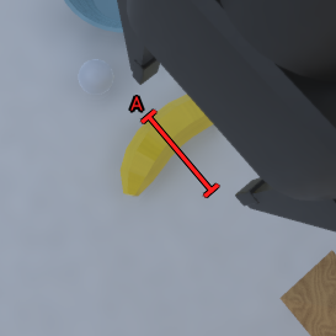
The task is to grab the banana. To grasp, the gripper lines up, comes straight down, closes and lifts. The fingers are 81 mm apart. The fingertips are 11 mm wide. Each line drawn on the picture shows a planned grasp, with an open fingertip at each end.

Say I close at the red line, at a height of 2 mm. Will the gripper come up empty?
No
